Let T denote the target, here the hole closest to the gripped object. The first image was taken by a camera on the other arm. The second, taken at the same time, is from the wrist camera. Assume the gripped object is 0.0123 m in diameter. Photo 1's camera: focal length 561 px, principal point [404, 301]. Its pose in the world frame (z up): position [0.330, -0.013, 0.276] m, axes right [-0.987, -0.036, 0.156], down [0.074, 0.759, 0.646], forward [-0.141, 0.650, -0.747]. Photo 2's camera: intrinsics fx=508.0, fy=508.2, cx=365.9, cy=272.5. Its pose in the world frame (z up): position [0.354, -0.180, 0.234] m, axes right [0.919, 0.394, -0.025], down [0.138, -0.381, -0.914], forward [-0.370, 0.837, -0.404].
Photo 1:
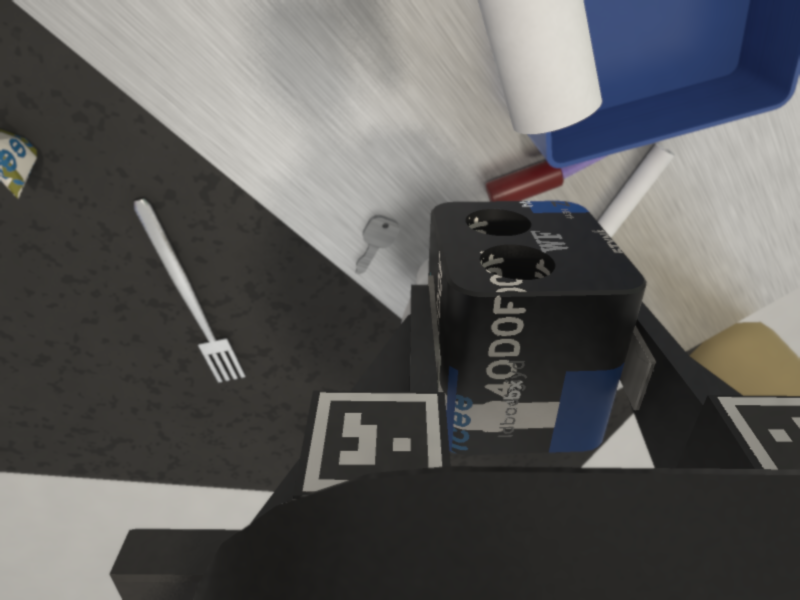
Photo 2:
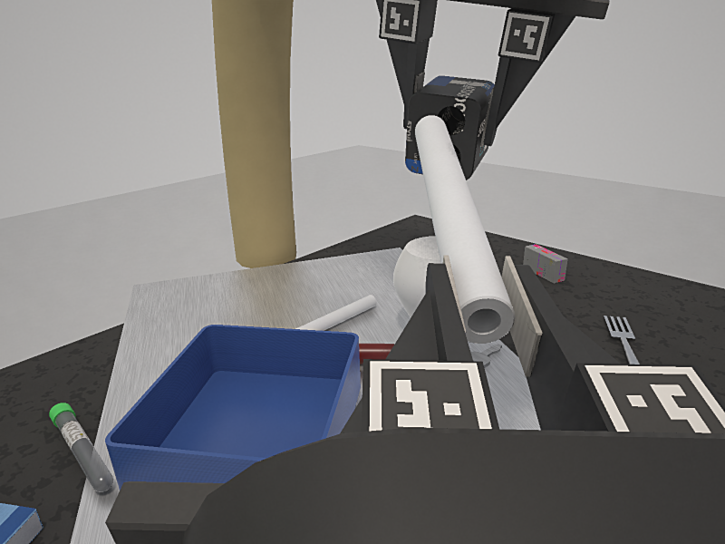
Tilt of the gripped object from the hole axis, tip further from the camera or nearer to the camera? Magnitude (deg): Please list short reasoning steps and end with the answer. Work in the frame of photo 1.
If it were straight, the gripped object would be seen about 77° from end-on
It's seen about 71° from end-on
Its back end leans 77 - 71 = 6° nearer to the camera, so its tip points further from the camera
So: Further, 6 degrees
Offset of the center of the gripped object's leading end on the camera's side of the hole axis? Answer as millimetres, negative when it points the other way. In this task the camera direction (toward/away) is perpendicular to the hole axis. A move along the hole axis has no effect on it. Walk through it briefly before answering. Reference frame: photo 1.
Photo 1: tip at [555, 113], hole at [517, 261]
Photo 2: tip at [430, 131], hole at [450, 120]
Let g be the gap along the axis, d the offset away from photo 1's camera, and s the offset to the right in photo 1
s ≈ 2.6 mm
In photo 1 it looks 21.0 mm out along the axis: 0.89 g + 0.46 d - 0.01 s = 21.0
In photo 2 it looks 7.9 mm out along the axis: 0.36 g + 0.88 d + 0.31 s = 7.9
Solving: g = 24.7 mm, d = -2.0 mm
So: 2.0
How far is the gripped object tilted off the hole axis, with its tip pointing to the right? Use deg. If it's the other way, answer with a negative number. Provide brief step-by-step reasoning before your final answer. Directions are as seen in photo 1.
Tip at [555, 113]
10 mm back along its center line: [539, 40]
If it were straight, that would be at [568, 34]
The difference has a component of 27.9 px to the left
At about 7.86 px/mm, that's 27.9 / 7.86 = 3.5 mm
Its back end leans asin(3.5 / 10) = 20° that way, so its tip points to the right
So: 20
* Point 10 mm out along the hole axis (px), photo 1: [524, 205]
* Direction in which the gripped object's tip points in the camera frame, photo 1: [0.36, 0.78, 0.52]
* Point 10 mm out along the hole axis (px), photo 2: [444, 127]
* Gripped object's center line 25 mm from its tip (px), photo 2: [437, 154]
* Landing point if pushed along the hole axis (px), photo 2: [447, 114]
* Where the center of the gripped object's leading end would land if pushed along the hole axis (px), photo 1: [532, 268]
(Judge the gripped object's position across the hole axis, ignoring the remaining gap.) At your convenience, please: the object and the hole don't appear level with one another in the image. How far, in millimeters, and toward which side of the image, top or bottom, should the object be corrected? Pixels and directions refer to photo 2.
Toward the bottom, 2.7 mm
